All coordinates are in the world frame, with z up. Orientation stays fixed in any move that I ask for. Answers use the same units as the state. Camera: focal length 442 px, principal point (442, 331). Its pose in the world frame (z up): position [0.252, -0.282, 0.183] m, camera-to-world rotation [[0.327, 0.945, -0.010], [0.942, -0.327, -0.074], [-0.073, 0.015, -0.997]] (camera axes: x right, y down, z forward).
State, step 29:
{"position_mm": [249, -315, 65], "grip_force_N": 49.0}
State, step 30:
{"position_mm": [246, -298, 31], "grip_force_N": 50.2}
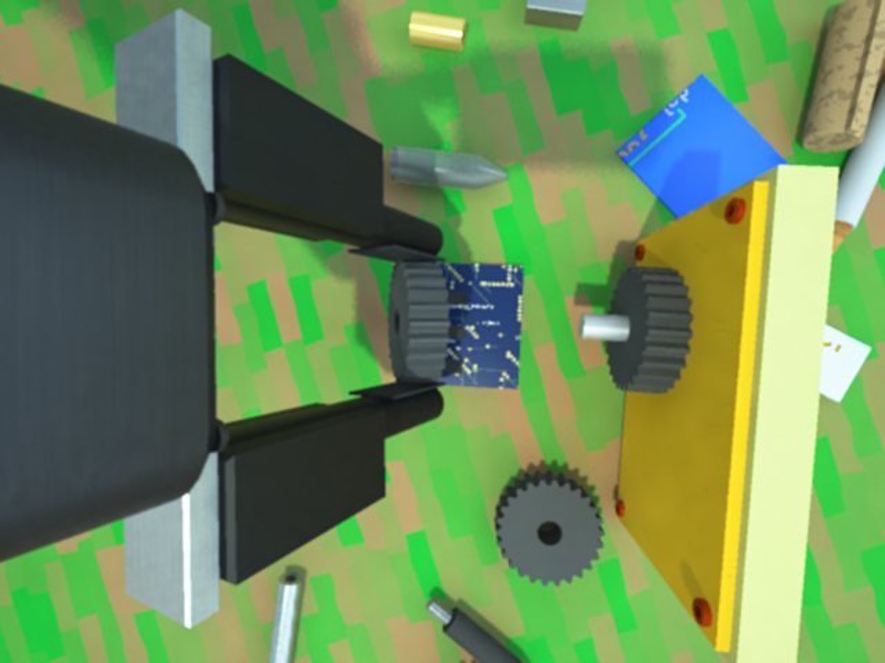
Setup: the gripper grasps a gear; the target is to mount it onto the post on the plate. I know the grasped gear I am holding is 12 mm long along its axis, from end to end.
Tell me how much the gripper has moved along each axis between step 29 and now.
[-3, 17, -34]
